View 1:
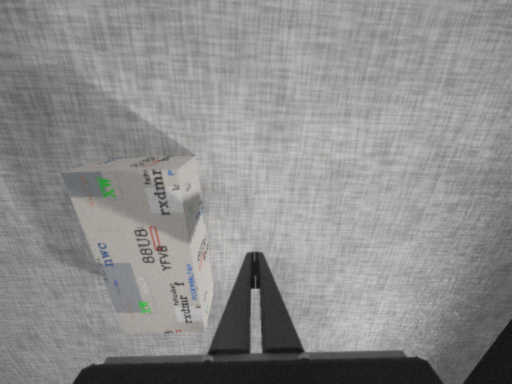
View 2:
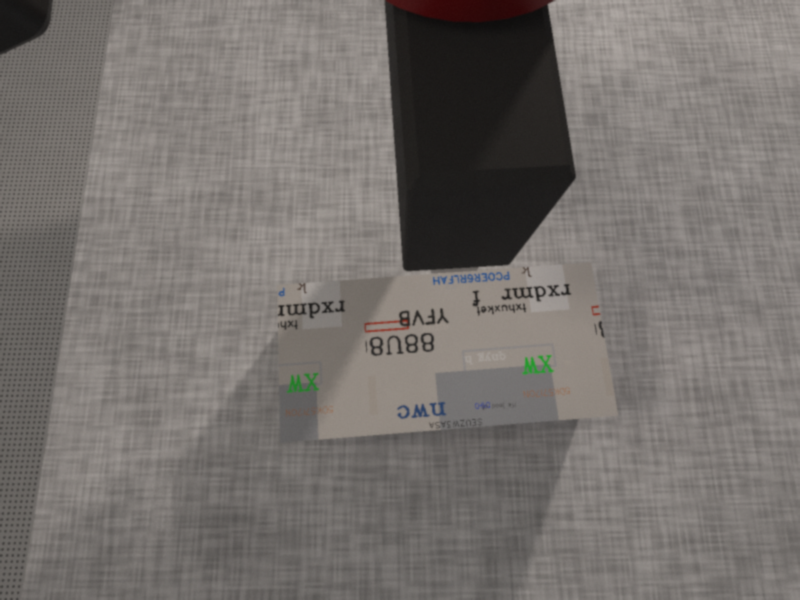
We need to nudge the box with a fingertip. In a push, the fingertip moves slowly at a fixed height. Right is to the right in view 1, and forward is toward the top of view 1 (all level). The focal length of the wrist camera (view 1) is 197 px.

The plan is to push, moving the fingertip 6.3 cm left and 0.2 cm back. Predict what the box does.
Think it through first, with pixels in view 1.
The push goes from (254, 255) to (166, 258).
In view 1, it goes mostly left.
The center of mass is at (159, 248). Projected to the push's height, it's at (152, 258).
The push's line passes through the center of mass.
Pushing left, through the center of mass, slides it with almost no turn.
Answer: It slides along with almost no turn.

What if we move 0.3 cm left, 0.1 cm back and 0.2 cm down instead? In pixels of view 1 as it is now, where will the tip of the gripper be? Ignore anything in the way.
(250, 254)

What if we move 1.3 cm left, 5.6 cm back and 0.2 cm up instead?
(238, 313)
